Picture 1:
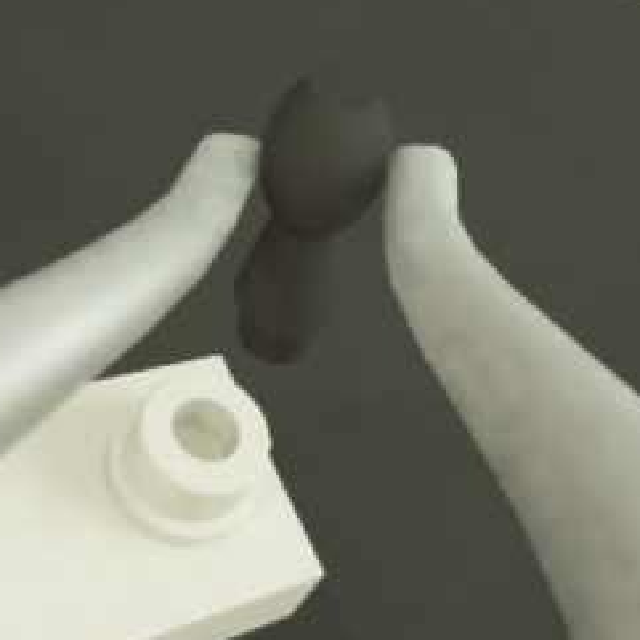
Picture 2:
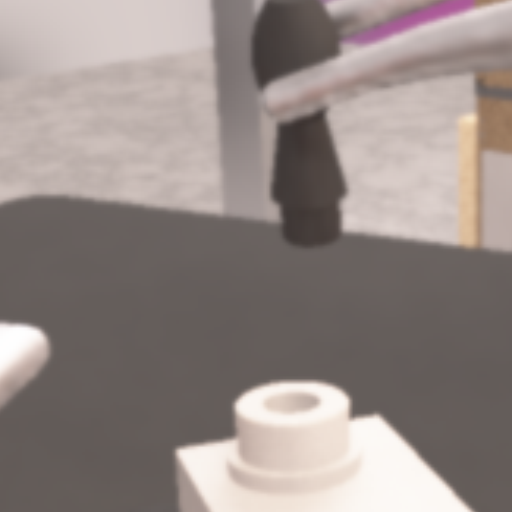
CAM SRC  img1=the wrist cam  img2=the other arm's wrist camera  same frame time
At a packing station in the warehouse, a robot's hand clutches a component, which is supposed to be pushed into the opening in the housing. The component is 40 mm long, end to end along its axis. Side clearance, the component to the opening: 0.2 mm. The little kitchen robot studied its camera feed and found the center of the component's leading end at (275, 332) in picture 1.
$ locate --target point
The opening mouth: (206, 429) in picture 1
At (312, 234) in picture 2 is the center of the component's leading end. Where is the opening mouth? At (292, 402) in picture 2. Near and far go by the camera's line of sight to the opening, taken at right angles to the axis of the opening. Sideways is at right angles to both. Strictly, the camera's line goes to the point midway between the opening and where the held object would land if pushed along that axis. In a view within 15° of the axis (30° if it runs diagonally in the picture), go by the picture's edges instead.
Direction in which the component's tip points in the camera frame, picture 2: [0.04, 0.88, 0.48]
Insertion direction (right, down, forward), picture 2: [0.01, 0.95, 0.30]
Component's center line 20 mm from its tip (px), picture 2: (302, 118)
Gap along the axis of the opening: 29.8 mm
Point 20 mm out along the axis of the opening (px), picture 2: (286, 289)
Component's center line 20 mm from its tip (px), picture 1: (306, 219)
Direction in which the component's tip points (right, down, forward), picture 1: [-0.22, 0.75, 0.62]
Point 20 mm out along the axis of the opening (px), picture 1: (255, 347)
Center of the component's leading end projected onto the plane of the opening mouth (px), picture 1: (197, 459)
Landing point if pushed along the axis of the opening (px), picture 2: (319, 405)

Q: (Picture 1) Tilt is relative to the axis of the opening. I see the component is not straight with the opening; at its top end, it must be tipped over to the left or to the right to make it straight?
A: It must be tipped to the right.

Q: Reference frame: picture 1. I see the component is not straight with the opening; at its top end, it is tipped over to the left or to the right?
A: It is tipped to the left.

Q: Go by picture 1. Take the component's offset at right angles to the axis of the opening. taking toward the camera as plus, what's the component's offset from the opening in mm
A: +4.9 mm

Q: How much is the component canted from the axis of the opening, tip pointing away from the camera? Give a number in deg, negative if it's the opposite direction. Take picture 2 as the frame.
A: 10.5

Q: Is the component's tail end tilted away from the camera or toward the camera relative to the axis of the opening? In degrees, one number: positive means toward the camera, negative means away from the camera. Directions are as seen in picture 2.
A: 10.5
